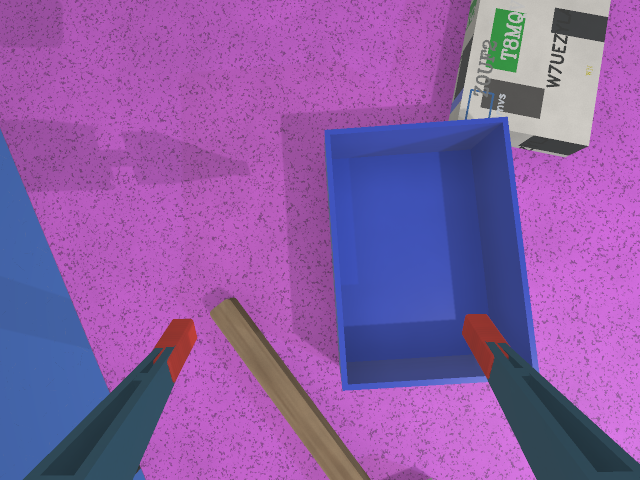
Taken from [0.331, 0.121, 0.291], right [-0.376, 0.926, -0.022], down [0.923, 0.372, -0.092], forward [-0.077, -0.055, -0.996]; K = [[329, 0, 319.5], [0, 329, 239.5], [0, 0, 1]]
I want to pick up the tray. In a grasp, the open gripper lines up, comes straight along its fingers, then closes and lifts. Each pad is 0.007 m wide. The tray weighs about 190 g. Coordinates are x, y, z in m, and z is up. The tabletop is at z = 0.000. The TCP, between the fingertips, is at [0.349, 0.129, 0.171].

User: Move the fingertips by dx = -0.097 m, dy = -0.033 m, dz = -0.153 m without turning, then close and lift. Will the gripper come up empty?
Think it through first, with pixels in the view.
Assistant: Open fingertips: [278, 174] and [391, 171]
Their height above the table: 0.018 m
Way in: clear.
The fingers overlap it by 0.047 m from their tips.
Width at the pads: 0.004 m
Once gripped, the pads press on it head-on.
Weight: about 190 g
Center of mass: [413, 252]
The pads can hold that.
Answer: No

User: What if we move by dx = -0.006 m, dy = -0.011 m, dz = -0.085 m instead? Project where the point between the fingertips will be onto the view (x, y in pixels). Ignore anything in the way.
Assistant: [315, 287]

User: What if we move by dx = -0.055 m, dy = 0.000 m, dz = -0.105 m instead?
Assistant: [357, 225]

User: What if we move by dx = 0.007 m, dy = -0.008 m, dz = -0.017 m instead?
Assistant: [304, 328]
